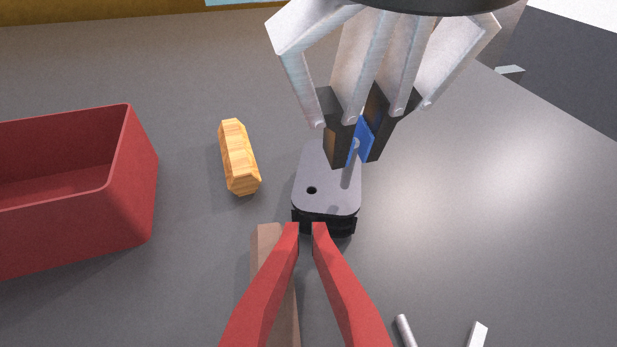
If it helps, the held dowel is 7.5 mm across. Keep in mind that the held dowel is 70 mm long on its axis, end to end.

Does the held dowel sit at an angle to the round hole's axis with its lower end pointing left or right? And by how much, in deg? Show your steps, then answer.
Lower end at (344, 185)
30 mm back along its center line: (347, 170)
If it were straight, that would be at (348, 156)
The difference has a component of 0.6 px left
At about 1.42 px/mm, that's 0.6 / 1.42 = 0.4 mm
Its upper end leans asin(0.4 / 30) = 1° that way, so its lower end points right
Final answer: 1° right
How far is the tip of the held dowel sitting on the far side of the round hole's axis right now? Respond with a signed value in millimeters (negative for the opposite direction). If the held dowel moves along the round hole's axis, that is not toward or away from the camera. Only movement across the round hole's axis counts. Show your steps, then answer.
Lower end at (344, 185), round hole at (311, 190)
Gap along the axis ≈ 13.8 mm
Pushed straight in, it lands at (343, 196)
Its miss has a component of 3.7 px to the near side
Scale that way ≈ 0.89 px/mm
Offset = 3.7 / 0.89 = 4.2 mm
Final answer: -4.2
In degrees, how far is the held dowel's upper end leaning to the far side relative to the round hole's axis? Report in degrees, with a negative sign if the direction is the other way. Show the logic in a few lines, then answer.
If it were straight, the held dowel would be seen about 43° from end-on
It's seen about 20° from end-on
Its upper end leans 43 - 20 = 23° to the near side, so its lower end points to the far side
Final answer: -23
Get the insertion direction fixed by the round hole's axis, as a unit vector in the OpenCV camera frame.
[0.01, 0.71, 0.70]
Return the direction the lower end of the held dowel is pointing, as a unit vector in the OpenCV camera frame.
[0.07, 0.38, 0.92]
